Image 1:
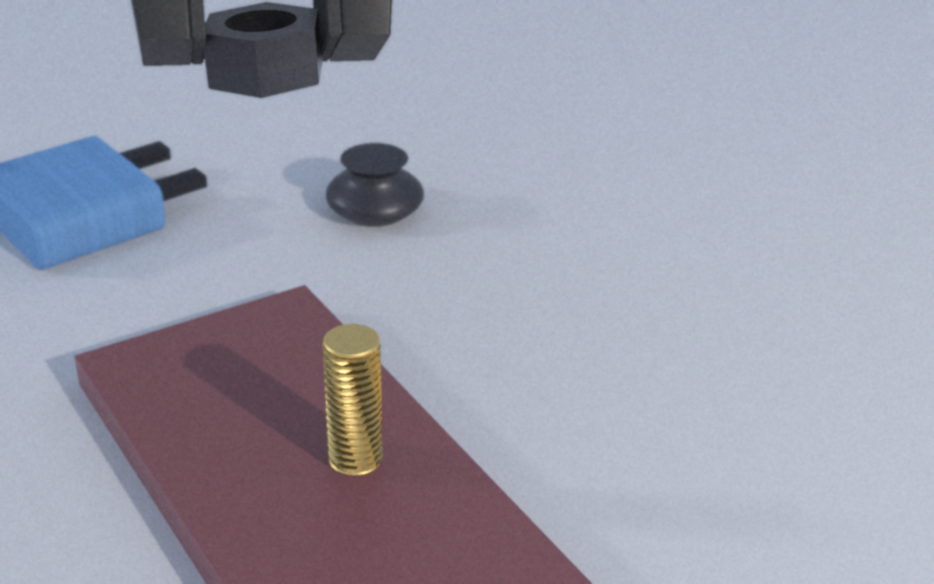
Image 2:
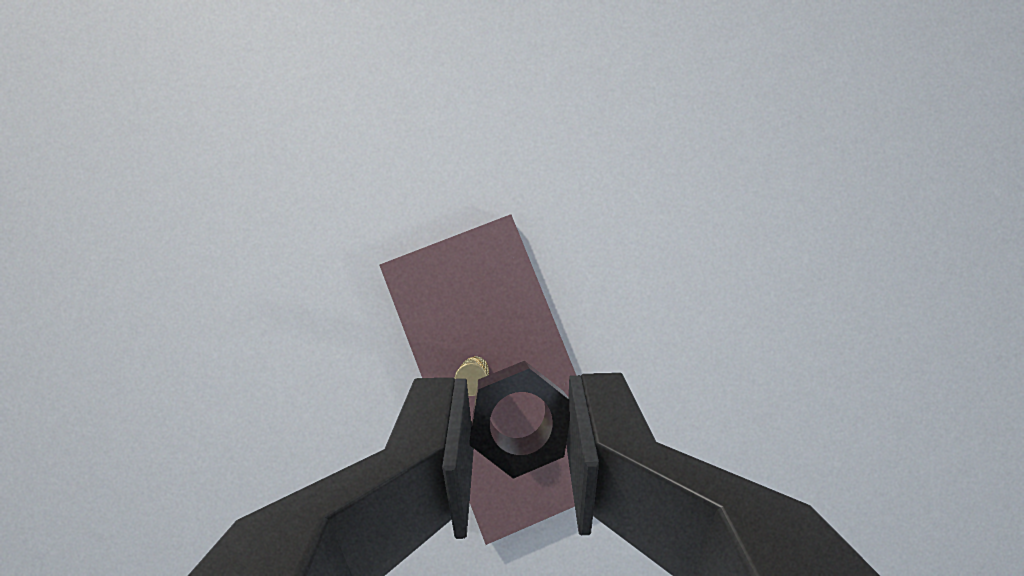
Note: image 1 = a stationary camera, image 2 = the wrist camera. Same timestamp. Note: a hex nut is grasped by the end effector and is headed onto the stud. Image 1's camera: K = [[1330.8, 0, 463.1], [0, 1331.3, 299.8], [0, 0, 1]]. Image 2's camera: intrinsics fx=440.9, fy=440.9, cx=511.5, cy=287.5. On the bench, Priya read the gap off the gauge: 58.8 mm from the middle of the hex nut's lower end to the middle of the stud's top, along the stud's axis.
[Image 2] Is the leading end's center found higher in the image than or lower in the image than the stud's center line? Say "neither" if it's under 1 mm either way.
neither
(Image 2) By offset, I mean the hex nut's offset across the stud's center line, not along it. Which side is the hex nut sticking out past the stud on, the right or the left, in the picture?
right
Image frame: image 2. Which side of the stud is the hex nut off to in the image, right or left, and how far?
Right, 13.6 mm
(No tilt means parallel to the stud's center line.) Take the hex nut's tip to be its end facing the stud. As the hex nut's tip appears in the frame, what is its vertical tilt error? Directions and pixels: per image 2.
Tip tilted up
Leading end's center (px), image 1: (266, 76)
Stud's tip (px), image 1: (351, 338)
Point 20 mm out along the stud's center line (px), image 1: (348, 255)
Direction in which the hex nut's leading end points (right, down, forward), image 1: [0.03, 0.87, 0.49]
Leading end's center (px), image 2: (517, 409)
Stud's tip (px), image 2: (470, 379)
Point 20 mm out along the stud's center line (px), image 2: (467, 387)
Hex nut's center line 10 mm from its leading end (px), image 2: (521, 423)
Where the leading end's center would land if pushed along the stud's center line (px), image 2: (509, 377)
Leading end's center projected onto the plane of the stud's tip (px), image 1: (284, 346)
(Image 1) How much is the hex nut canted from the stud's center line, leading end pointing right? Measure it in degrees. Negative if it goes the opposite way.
2
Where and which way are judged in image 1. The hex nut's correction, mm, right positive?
13.5 mm
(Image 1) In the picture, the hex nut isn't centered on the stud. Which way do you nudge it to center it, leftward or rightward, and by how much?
Rightward, 13.5 mm
